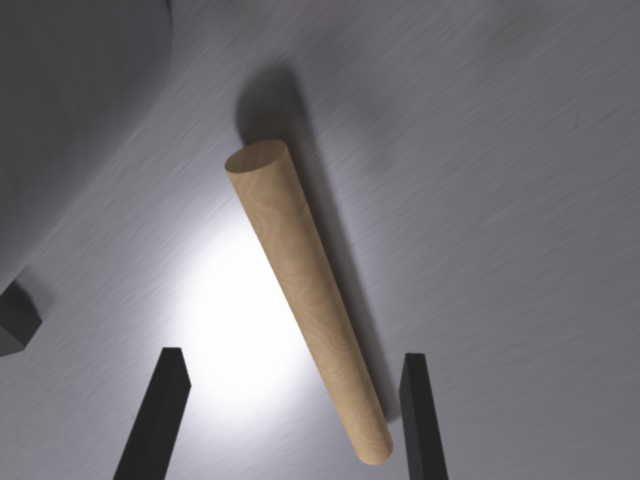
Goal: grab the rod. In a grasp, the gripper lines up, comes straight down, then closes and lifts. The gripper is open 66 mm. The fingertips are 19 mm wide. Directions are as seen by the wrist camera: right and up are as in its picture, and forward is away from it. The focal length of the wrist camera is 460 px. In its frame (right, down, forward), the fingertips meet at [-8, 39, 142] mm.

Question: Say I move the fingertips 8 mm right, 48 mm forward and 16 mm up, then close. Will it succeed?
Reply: No.

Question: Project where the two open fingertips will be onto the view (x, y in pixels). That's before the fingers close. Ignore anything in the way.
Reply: [239, 294] and [399, 297]

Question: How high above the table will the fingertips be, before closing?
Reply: 17 mm

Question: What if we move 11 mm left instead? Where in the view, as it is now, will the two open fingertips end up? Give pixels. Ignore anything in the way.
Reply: [152, 364] and [365, 370]

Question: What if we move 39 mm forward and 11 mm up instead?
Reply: [216, 310] and [383, 314]
